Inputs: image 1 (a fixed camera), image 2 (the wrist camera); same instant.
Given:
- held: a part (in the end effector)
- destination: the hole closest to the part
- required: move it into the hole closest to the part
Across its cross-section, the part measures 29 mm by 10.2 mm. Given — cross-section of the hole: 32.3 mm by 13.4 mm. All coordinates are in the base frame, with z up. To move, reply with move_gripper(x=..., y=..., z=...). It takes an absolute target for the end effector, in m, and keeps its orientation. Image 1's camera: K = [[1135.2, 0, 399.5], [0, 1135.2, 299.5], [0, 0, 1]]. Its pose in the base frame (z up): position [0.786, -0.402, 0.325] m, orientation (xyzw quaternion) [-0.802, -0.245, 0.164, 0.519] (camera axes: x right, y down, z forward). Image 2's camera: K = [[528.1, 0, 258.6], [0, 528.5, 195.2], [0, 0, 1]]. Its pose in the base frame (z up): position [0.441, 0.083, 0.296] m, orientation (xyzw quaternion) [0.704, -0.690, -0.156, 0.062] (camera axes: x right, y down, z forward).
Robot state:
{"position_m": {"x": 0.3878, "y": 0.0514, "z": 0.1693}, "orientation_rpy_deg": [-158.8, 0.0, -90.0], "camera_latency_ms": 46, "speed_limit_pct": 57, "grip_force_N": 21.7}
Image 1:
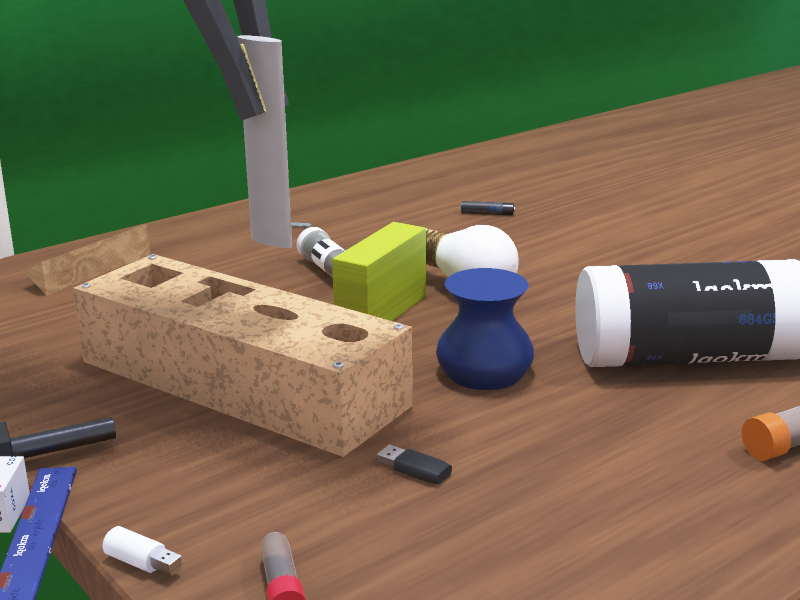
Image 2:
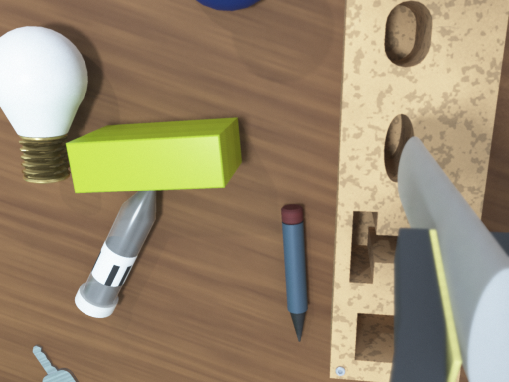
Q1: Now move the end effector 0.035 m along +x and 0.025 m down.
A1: move_gripper(x=0.4228, y=0.0514, z=0.1443)
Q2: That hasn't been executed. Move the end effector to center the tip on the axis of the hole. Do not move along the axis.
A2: move_gripper(x=0.3878, y=0.0512, z=0.1693)
